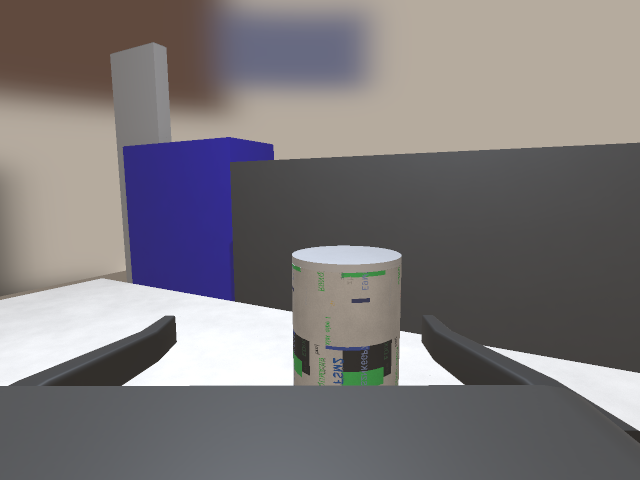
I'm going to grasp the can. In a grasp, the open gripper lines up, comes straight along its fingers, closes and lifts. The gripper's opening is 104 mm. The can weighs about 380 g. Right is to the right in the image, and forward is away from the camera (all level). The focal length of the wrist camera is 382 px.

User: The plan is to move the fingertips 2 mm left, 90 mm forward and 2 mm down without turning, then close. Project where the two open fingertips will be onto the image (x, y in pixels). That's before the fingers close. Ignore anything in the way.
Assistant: (224, 282) and (382, 282)

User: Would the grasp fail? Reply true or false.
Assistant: true

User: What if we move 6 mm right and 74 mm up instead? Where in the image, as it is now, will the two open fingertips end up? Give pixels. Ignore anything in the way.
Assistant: (181, 150) and (442, 149)

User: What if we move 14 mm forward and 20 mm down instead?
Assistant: (189, 358) and (412, 358)

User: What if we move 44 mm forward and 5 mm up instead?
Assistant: (206, 290) and (400, 289)

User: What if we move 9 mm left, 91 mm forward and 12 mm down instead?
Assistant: (215, 296) and (372, 295)
